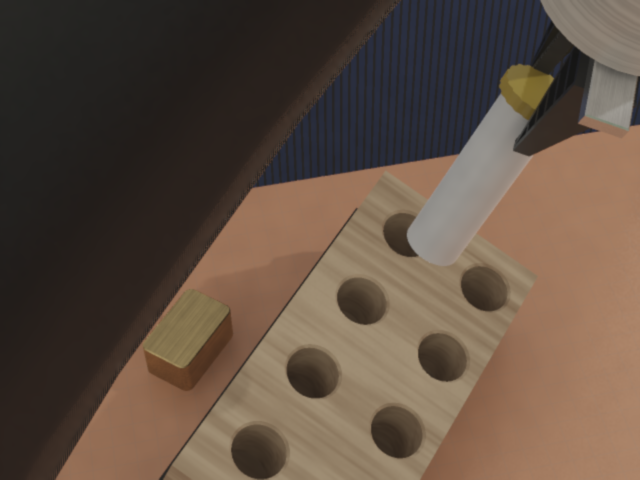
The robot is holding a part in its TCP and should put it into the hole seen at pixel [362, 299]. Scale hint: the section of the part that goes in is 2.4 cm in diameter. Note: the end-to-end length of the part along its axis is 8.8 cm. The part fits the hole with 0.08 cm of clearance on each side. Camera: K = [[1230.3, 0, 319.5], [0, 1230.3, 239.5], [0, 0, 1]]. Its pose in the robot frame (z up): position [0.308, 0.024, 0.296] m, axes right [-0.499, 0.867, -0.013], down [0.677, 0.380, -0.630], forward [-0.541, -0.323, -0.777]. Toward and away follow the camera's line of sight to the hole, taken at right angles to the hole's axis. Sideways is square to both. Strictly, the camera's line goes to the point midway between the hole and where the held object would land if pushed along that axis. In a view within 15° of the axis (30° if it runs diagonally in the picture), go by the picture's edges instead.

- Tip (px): [431, 245]
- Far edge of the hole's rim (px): [376, 282]
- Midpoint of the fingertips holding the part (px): [530, 109]
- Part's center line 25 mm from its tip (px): [459, 205]
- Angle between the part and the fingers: 26°
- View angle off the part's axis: 54°
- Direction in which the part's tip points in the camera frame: [-0.41, 0.66, 0.62]
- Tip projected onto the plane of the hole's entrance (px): [364, 331]
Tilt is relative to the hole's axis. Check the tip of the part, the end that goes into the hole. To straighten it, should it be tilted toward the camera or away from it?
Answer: Away from it
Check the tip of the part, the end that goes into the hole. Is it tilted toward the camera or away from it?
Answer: Toward the camera
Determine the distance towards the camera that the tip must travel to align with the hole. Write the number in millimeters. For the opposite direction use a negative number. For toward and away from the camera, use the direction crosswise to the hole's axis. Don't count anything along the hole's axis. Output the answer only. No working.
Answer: -13.5
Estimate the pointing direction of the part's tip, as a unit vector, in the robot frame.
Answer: [0.32, -0.31, -0.90]
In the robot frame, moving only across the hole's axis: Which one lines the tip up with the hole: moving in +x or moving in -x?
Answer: -x
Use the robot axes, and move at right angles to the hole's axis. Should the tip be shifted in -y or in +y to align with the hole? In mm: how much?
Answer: 8.8 mm -y
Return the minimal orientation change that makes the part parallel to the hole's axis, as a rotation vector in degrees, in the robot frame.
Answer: [-1, 17, -6]
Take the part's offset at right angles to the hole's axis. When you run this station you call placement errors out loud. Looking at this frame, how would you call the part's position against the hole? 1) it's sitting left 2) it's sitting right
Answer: 2
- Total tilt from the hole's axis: 19°
